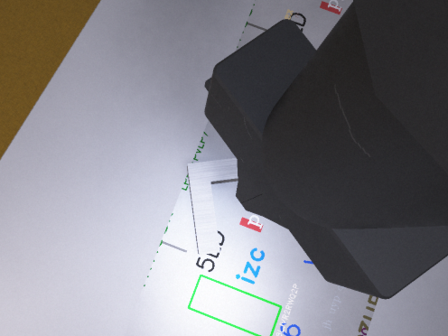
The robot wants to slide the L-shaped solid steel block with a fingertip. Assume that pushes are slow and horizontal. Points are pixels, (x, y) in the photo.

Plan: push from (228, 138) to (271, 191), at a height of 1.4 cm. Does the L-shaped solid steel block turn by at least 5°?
Yes
